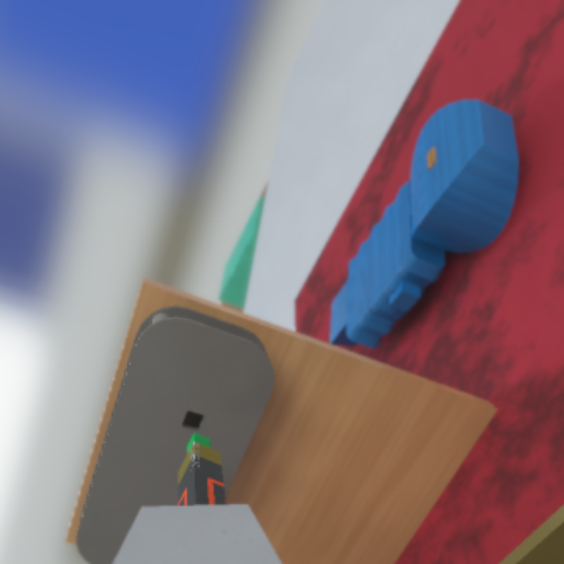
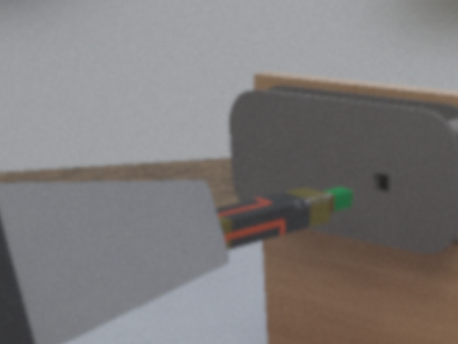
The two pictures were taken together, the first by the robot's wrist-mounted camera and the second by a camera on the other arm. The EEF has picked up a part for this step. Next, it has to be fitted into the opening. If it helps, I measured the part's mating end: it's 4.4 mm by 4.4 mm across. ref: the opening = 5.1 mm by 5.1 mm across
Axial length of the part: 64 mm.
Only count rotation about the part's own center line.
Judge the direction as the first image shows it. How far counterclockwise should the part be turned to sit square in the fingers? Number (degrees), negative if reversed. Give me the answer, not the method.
26
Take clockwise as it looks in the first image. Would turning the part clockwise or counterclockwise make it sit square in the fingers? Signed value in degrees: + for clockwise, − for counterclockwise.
-26
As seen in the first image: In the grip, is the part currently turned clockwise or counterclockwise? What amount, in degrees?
Clockwise, 26°
